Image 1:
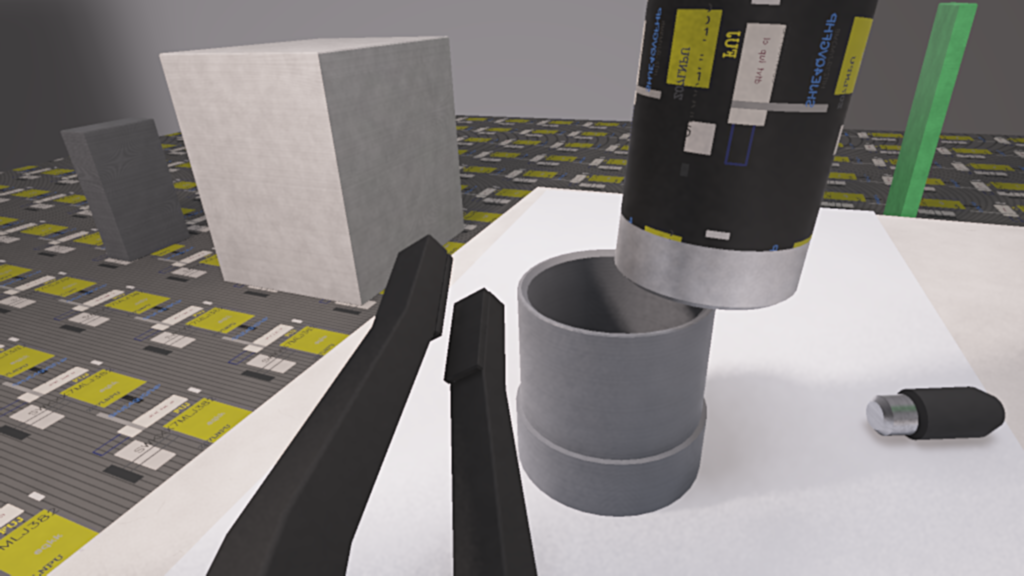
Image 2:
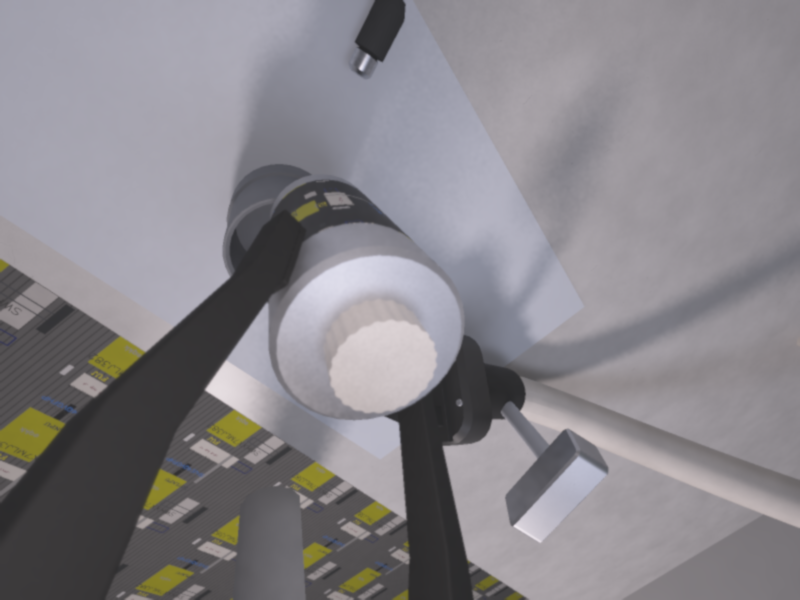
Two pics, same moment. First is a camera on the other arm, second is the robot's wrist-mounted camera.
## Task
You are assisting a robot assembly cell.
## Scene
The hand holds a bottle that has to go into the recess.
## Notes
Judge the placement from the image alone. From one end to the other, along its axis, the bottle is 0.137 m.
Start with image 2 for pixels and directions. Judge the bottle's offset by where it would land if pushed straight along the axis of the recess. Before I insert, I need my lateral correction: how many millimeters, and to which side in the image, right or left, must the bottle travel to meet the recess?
22.4 mm, left
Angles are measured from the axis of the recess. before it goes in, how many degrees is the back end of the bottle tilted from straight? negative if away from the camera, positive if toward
+5°
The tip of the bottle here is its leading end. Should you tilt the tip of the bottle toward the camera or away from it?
toward
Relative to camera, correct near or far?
Far
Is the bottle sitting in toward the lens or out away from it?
in
